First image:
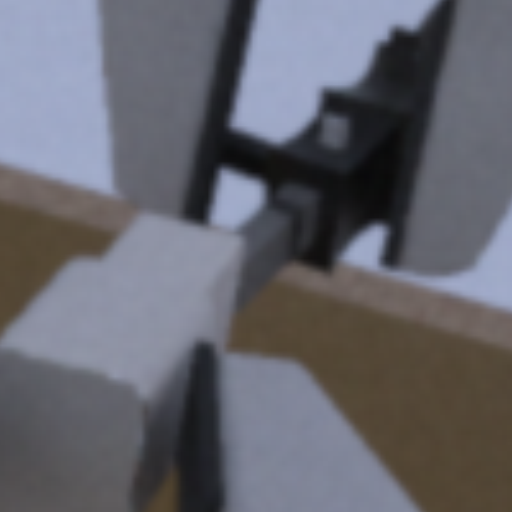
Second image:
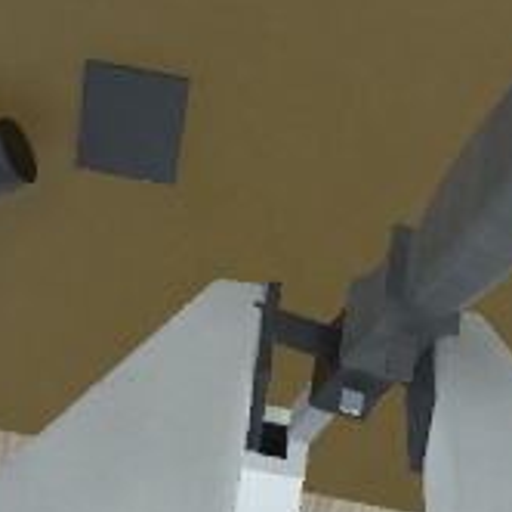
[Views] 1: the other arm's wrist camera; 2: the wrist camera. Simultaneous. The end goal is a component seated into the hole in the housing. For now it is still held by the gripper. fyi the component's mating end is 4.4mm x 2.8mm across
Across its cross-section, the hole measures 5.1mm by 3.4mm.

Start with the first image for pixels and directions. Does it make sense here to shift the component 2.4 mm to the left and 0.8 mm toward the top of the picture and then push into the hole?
Not yet. Swing the component's tail end 14 deg to the left and 8 deg toward the bottom of the picture, pivoting on its tip. Then make that move, and guide it straight in.

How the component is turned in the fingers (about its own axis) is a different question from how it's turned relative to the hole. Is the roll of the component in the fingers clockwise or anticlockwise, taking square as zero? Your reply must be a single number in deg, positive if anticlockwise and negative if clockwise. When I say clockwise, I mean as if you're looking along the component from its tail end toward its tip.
-2

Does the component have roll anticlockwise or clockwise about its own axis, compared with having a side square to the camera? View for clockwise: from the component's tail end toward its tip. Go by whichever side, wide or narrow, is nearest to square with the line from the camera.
clockwise
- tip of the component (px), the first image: (223, 283)
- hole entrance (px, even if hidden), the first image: (181, 284)
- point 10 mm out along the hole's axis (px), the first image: (215, 240)
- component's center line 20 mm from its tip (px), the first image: (337, 176)
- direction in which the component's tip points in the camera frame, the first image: [-0.50, 0.48, -0.72]
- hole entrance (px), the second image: (274, 439)
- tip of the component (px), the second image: (299, 425)
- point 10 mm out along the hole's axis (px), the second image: (288, 386)
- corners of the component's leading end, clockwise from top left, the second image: (291, 405), (313, 412), (308, 445), (285, 438)
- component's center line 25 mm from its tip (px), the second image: (385, 325)
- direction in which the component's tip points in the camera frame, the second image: [-0.39, 0.43, 0.81]
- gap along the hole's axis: 3.1 mm
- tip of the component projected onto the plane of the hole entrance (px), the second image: (295, 440)
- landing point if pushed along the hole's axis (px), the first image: (213, 297)

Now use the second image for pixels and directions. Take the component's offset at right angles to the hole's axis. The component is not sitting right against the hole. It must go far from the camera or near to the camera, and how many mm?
Near to the camera, by 0.7 mm.
